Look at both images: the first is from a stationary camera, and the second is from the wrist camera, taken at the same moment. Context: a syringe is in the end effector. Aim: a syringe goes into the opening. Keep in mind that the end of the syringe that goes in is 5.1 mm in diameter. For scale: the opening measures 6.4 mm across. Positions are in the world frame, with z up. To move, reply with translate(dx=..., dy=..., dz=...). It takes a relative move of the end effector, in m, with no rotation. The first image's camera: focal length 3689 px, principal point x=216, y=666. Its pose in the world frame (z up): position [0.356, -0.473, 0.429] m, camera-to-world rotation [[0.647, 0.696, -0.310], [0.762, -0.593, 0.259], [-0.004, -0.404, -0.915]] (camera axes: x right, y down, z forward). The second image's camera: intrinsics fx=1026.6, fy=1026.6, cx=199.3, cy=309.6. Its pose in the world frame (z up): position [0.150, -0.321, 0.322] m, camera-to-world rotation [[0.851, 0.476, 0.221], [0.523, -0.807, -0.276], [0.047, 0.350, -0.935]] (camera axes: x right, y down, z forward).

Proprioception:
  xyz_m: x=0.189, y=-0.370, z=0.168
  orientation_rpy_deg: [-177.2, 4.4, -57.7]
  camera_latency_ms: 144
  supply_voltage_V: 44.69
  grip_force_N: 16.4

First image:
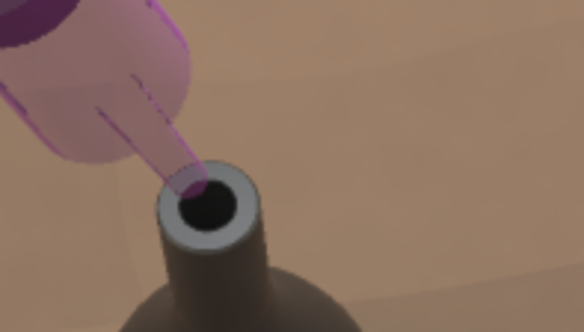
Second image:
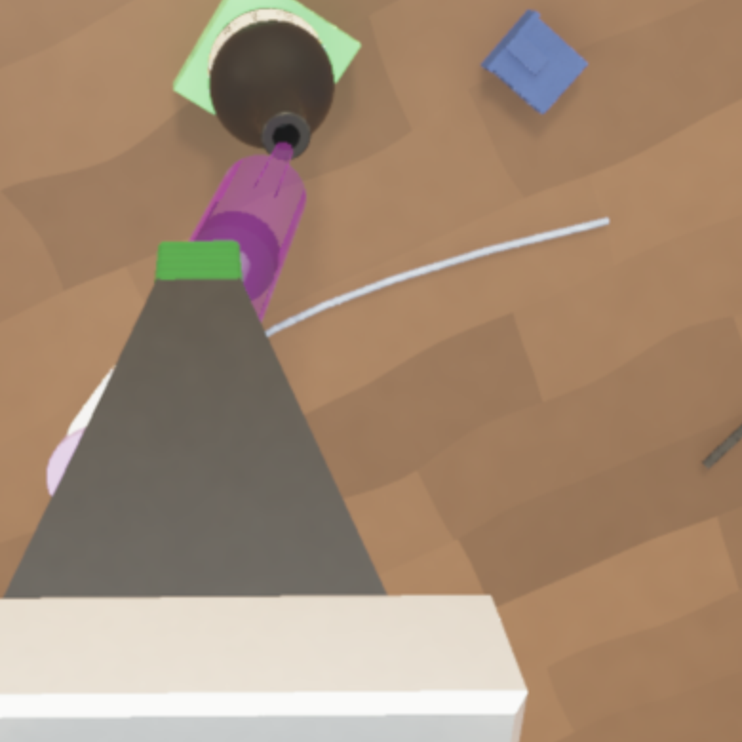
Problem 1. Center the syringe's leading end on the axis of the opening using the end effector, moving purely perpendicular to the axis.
translate(dx=0.000, dy=0.002, dz=0.000)
